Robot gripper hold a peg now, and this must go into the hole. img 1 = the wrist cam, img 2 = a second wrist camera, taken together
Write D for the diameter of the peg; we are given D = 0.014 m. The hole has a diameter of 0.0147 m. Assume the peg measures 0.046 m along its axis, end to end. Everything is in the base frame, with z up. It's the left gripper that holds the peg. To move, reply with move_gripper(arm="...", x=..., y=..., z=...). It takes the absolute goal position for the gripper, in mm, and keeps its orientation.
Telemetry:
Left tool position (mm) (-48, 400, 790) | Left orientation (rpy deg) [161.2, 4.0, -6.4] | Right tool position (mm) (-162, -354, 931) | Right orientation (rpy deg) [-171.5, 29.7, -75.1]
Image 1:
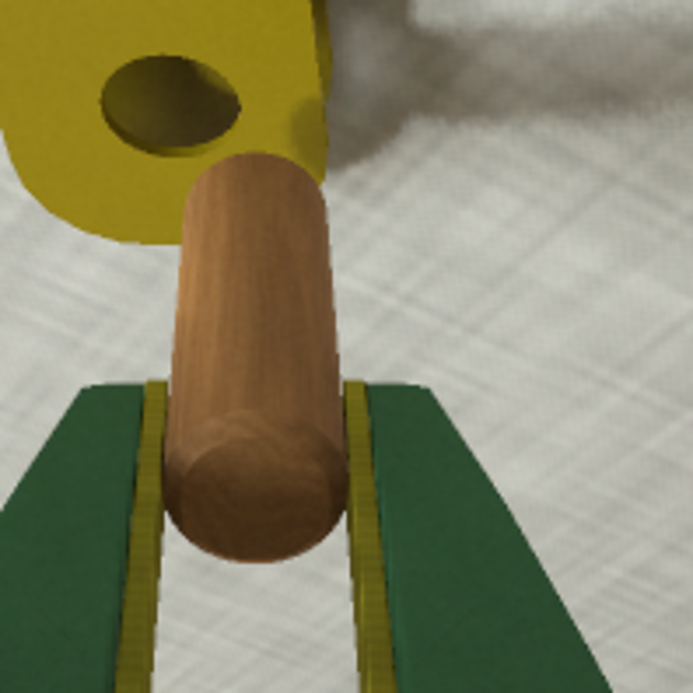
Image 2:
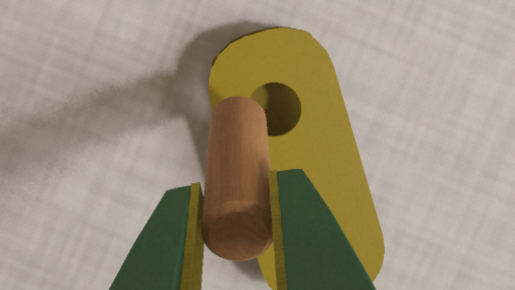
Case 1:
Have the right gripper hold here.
move_gripper(arm="right", x=-162, y=-354, z=931)

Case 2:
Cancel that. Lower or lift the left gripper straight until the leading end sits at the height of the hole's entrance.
move_gripper(arm="left", x=-48, y=400, z=777)
